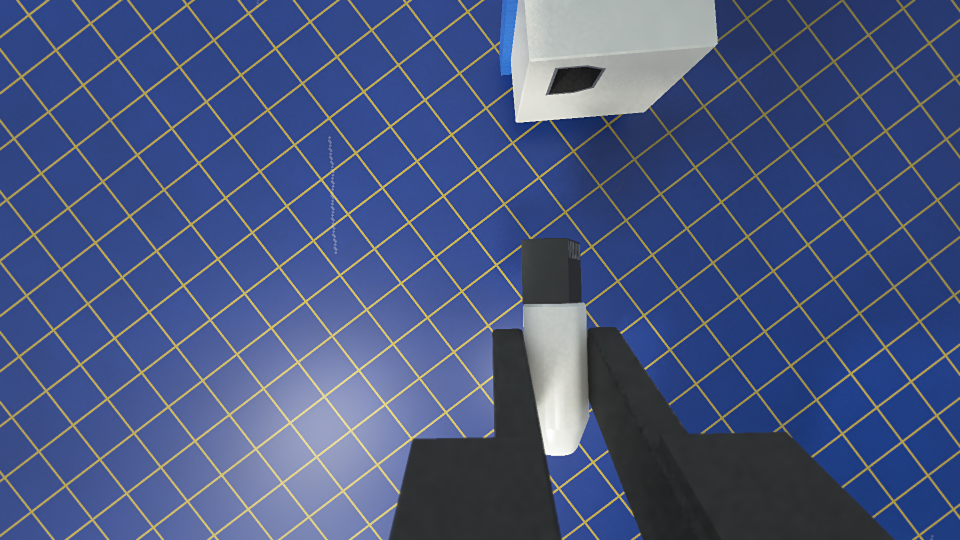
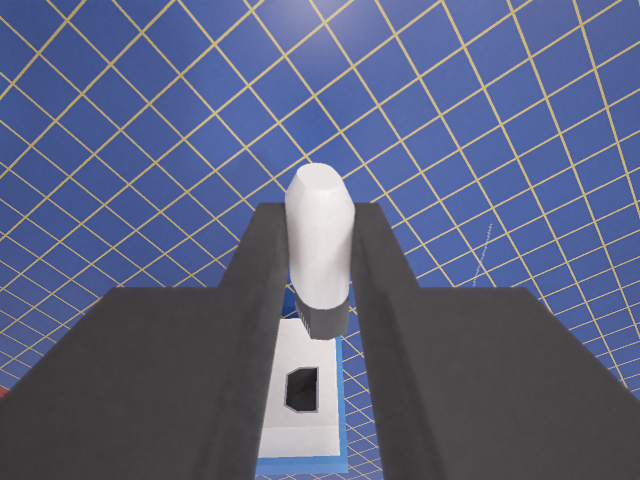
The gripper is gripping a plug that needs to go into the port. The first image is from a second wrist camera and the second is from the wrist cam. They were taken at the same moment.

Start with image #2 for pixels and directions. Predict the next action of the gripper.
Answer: Tilt the plug's back end 3 deg left and 5 deg away from the camera, pivoting on its tip. Roll it 25 deg clockwise, as seen from its back end. Move the plug 7.6 mm left and 3.0 mm away from the camera. Then slide it straight in.
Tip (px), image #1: (553, 241)
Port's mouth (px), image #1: (574, 80)
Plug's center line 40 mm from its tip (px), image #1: (558, 428)
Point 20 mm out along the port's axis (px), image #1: (582, 170)
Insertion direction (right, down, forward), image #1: [-0.08, -1.00, -0.01]
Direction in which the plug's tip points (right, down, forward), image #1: [-0.02, -1.00, 0.06]
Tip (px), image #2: (319, 318)
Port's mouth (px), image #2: (301, 388)
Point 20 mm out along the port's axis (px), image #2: (295, 349)
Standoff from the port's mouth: 35.1 mm
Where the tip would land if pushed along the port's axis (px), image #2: (326, 393)
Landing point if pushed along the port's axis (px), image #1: (540, 80)
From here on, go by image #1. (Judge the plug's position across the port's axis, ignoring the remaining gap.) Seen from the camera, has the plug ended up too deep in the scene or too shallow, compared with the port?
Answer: Too shallow
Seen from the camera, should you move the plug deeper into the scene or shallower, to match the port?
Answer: Deeper
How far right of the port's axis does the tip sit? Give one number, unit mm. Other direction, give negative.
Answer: -7.4
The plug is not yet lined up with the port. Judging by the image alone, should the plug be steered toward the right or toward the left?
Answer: Toward the right
